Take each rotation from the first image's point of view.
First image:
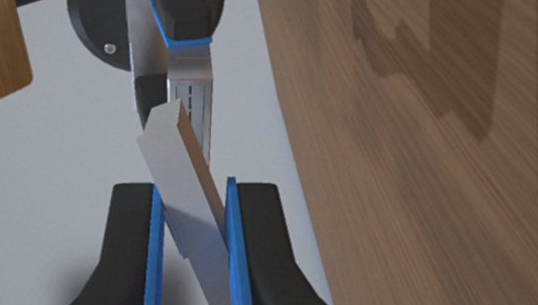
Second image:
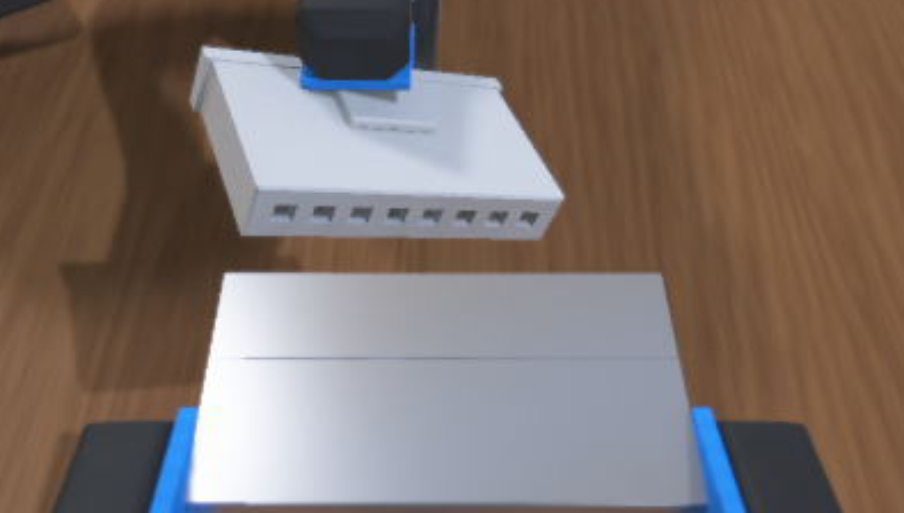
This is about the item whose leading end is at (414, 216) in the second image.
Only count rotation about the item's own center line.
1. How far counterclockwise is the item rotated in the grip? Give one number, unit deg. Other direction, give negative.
21
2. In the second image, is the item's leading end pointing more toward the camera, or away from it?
Toward
